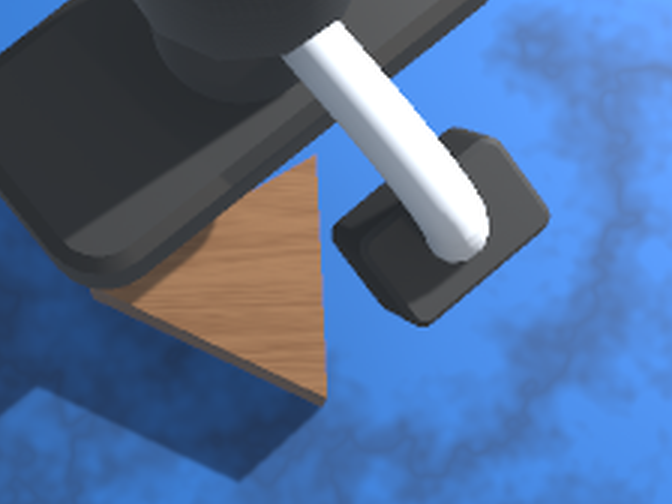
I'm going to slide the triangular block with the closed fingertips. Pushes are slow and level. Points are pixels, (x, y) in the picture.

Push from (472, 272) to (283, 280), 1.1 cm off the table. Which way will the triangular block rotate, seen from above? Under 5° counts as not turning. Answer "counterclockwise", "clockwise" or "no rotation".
no rotation

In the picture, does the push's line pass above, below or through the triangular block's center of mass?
Through it

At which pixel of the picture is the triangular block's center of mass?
(243, 285)
